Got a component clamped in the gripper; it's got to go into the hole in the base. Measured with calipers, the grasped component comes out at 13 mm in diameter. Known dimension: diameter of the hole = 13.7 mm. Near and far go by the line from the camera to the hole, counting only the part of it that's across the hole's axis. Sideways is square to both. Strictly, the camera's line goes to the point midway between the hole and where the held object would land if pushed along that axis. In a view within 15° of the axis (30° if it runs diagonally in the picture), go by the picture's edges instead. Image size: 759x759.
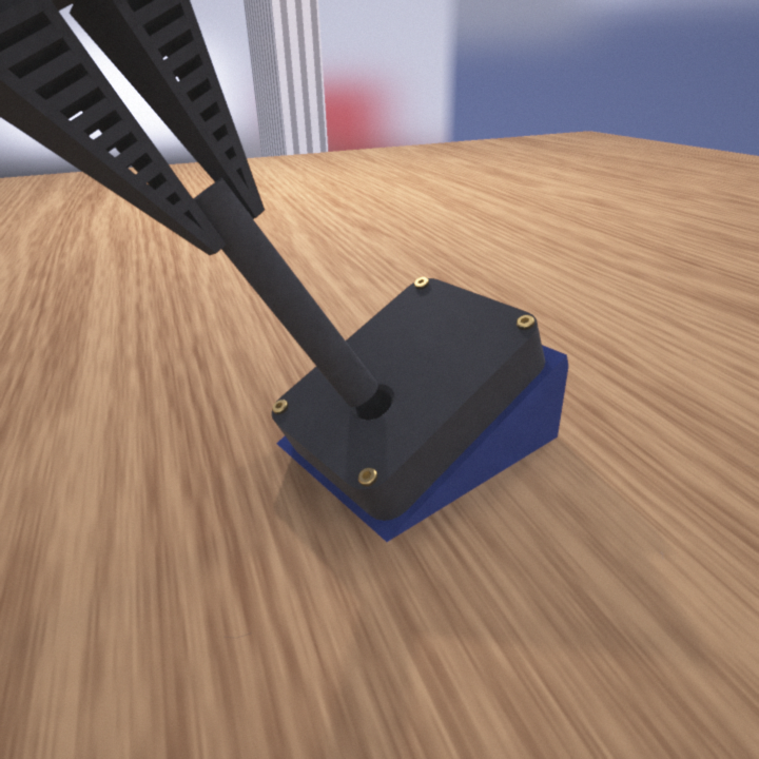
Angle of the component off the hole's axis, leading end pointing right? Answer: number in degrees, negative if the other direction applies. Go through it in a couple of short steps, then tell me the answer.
Leading end at [362, 393]
50 mm back along its center line: [274, 281]
If it were straight, that would be at [301, 282]
The difference has a component of 24.4 px left
At about 3.33 px/mm, that's 24.4 / 3.33 = 7.3 mm
Its tail end leans asin(7.3 / 50) = 8° that way, so its leading end points right
Answer: +8
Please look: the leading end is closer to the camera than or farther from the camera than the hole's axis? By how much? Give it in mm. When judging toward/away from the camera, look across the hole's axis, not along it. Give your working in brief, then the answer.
Leading end at [362, 393], hole at [372, 401]
Gap along the axis ≈ 3.3 mm
Pushed straight in, it lands at [365, 399]
Its miss has a component of 5.1 px farther from the camera
Scale that way ≈ 1.94 px/mm
Offset = 5.1 / 1.94 = 2.6 mm
Answer: Farther, 2.6 mm
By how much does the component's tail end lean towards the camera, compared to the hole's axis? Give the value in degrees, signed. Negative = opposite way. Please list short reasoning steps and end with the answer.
If it were straight, the component would be seen about 48° from end-on
It's seen about 62° from end-on
Its tail end leans 62 - 48 = 14° farther from the camera, so its leading end points closer to the camera
Answer: -14
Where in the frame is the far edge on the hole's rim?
[365, 390]
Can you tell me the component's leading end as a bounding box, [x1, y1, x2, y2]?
[347, 380, 377, 406]
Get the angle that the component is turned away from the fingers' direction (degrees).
0°
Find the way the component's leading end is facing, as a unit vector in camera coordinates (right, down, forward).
[0.53, 0.71, 0.47]
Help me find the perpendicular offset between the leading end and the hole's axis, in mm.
3.1 mm
